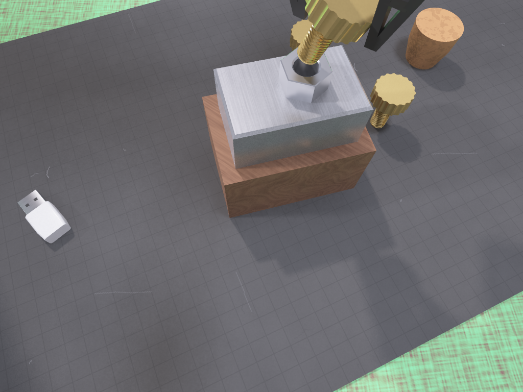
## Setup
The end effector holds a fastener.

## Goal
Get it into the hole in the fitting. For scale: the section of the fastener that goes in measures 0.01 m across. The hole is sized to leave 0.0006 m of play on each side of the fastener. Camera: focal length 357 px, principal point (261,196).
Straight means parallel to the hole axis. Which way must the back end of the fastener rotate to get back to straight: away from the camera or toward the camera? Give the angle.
Away from the camera, 6.3°

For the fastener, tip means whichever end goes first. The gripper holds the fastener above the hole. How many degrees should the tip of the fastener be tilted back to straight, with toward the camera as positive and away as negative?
+6.3°

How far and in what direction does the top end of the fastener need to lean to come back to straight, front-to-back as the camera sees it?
6.3° away from the camera

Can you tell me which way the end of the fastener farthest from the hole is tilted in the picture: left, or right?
Right

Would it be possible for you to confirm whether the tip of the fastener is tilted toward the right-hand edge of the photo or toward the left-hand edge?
It is tilted toward the left-hand edge.
